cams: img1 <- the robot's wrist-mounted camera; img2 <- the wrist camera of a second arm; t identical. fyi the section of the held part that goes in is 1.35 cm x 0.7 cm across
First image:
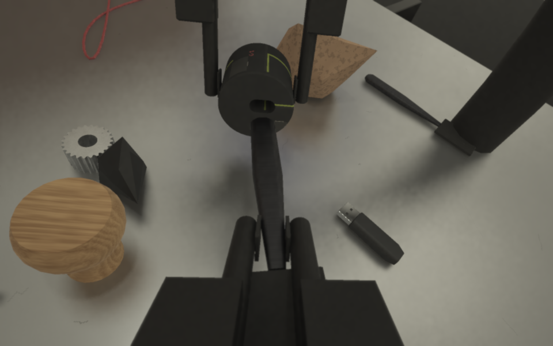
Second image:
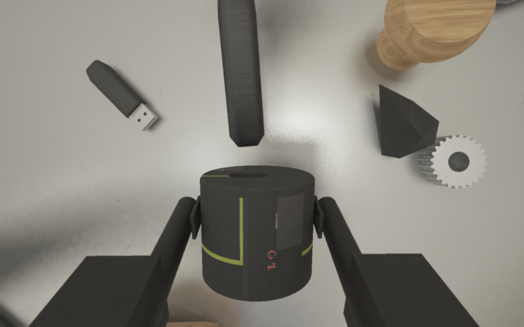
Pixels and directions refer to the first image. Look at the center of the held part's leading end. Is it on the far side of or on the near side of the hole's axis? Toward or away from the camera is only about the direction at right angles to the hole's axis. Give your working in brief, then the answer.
The first image: leading end at (262, 120), hole at (262, 106)
The second image: leading end at (248, 145), hole at (248, 175)
Let g be the gap along the axis, d the offset away from the first image's camera, and s the offset to the right in the first image
s ≈ 0.3 mm
In the first image it looks 7.8 mm out along the axis: 0.54 g + 0.84 d = 7.8
In the second image it looks 11.4 mm out along the axis: 0.98 g + 0.2 d = 11.4
Solving: g = 11.2 mm, d = 2.1 mm
Answer: Far side
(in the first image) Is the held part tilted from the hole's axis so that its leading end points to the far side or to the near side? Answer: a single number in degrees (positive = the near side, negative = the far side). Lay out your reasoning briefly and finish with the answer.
If it were straight, the held part would be seen about 36° from end-on
It's seen about 32° from end-on
Its rear end leans 36 - 32 = 4° to the near side, so its leading end points to the far side
Answer: -4
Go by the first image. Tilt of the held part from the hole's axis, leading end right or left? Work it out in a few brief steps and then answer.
Leading end at (262, 120)
50 mm back along its center line: (268, 181)
If it were straight, that would be at (258, 187)
The difference has a component of 9.0 px right
At about 2.28 px/mm, that's 9.0 / 2.28 = 3.9 mm
Its rear end leans asin(3.9 / 50) = 4° that way, so its leading end points left
Answer: Left
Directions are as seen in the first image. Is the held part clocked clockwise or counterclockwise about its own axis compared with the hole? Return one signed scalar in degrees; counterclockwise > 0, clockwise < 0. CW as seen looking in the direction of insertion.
4
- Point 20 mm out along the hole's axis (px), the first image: (261, 127)
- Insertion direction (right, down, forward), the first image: [-0.02, -0.70, 0.71]
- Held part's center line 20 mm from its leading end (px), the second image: (243, 92)
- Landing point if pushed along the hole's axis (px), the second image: (248, 174)
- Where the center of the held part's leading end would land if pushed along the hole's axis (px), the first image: (262, 109)
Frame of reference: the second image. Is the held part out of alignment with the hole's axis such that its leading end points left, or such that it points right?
Right
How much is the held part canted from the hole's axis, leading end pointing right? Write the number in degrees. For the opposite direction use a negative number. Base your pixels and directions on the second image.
5
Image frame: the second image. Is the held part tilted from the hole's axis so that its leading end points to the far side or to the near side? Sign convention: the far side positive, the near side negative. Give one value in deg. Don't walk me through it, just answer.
4
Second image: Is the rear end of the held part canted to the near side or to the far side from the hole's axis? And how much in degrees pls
Near side, 4°
